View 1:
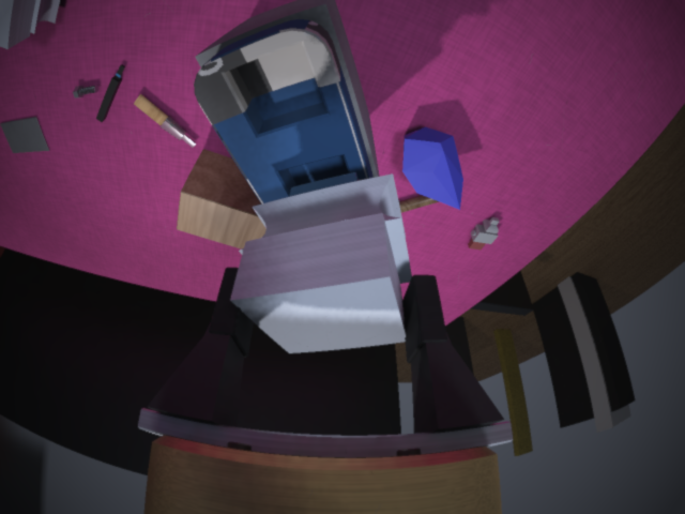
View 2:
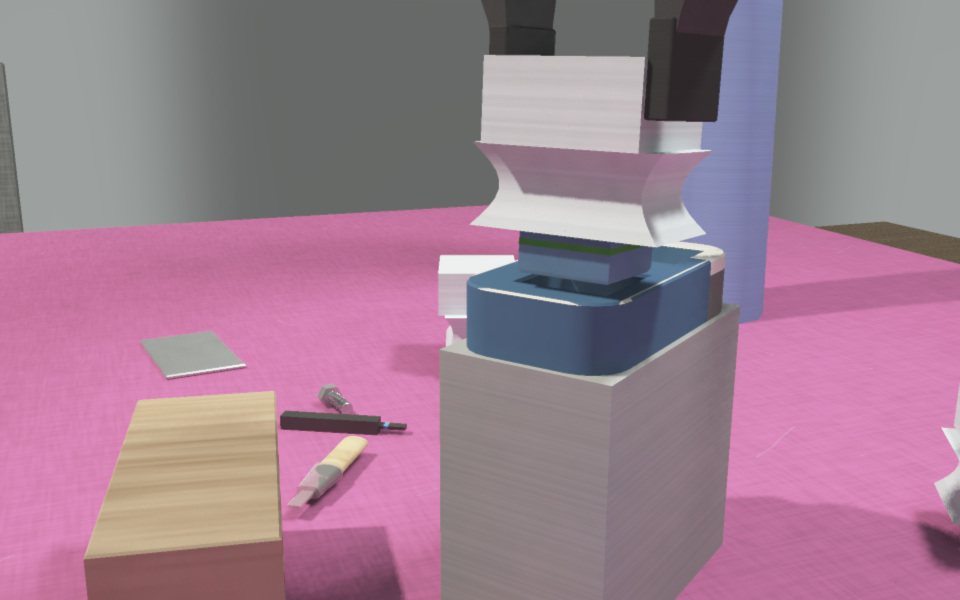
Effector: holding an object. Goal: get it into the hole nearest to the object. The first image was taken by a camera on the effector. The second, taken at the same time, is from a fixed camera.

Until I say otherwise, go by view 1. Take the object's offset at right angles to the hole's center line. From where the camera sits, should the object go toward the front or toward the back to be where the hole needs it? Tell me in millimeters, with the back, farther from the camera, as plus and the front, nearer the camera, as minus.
-4 mm
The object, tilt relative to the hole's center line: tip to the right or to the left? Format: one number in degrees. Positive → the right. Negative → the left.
1
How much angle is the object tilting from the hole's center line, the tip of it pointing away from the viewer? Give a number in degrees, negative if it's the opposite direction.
3
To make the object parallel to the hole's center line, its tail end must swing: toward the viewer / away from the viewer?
away
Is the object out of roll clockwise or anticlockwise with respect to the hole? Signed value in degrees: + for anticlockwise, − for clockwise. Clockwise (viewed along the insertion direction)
0
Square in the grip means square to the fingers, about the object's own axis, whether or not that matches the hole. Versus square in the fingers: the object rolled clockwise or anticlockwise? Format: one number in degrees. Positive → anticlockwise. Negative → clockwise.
19
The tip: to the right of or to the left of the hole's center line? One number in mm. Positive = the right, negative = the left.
5
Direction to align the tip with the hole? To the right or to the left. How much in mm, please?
5 mm left
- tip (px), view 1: x=333, y=202
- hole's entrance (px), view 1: x=320, y=189
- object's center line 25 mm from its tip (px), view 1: x=330, y=249
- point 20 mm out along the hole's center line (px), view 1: x=317, y=226
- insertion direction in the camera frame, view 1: [-0.01, -0.81, 0.59]
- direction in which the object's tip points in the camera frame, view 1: [0.01, -0.77, 0.63]
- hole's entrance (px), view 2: x=583, y=278
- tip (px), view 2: x=585, y=272
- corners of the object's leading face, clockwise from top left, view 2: x=521, y=272, x=566, y=260, x=647, y=272, x=606, y=284
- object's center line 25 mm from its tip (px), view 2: x=590, y=175
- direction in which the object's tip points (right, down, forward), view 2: [-0.04, 0.98, 0.21]
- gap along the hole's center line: 3 mm
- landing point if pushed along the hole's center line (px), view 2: x=584, y=284
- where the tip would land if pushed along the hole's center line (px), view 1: x=333, y=197
